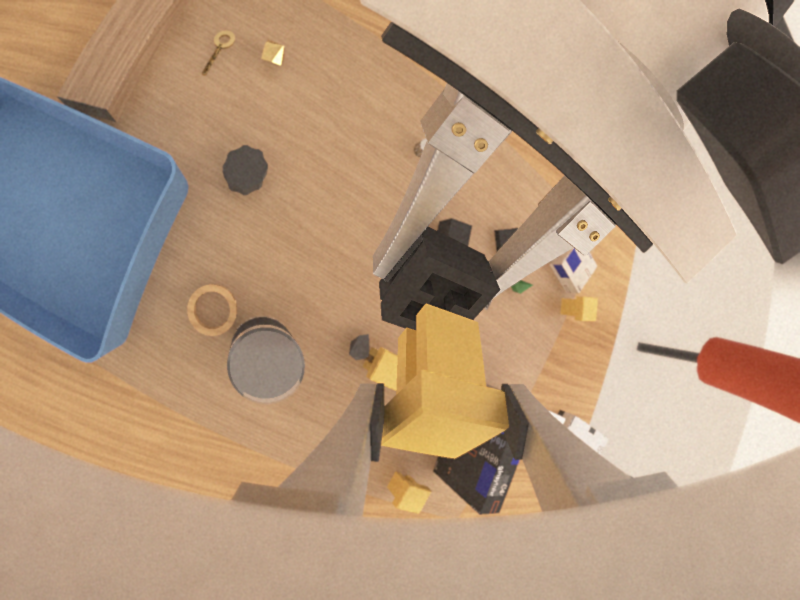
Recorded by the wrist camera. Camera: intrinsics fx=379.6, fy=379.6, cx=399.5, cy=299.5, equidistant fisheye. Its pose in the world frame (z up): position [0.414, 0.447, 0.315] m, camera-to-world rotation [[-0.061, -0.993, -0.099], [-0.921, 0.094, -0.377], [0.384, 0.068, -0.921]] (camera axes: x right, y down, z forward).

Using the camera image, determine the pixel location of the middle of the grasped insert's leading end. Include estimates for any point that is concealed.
(437, 330)

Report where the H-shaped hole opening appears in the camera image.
(441, 305)

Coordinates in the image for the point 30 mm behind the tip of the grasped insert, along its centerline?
(440, 412)

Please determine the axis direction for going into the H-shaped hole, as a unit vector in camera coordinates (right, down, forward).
[-0.09, -0.65, 0.75]

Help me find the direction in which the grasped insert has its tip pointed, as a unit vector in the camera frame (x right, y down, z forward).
[0.03, -0.73, 0.68]

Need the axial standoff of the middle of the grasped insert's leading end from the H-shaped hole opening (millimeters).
11 mm

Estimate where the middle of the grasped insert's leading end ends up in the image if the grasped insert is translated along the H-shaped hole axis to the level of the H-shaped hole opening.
(432, 307)

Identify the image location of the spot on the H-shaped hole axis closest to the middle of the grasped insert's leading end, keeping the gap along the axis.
(446, 328)

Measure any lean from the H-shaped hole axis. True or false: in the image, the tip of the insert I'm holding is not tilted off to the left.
True

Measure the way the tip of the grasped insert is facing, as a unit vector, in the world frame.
[0.66, -0.35, -0.66]

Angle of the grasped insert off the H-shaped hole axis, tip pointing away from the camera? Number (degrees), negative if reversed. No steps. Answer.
-4.5

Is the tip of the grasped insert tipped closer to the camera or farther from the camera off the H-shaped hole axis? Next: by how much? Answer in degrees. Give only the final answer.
closer, 4.5°

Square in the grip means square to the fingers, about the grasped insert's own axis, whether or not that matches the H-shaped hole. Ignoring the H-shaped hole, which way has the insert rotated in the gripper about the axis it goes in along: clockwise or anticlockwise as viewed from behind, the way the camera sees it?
clockwise

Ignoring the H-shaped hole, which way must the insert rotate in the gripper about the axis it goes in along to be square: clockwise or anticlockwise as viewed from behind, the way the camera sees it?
anticlockwise

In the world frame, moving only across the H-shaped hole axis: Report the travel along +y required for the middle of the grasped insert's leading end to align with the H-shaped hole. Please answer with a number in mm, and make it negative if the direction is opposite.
-3

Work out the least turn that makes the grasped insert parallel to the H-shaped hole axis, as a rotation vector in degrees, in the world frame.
[5, 7, 2]

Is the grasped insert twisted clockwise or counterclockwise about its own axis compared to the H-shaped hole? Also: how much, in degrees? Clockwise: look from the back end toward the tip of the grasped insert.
counterclockwise, 4.4°

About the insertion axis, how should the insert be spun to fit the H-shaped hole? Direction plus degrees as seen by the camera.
CW 4.4°
